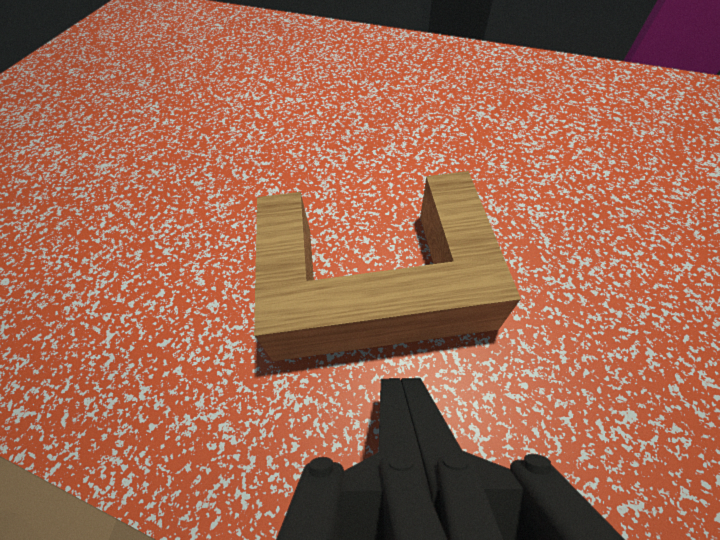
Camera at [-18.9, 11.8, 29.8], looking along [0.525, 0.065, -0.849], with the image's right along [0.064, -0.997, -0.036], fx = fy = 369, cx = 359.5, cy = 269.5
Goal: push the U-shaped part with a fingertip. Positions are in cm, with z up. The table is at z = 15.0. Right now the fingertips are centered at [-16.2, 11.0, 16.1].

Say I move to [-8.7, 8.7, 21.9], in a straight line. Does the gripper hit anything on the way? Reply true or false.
false
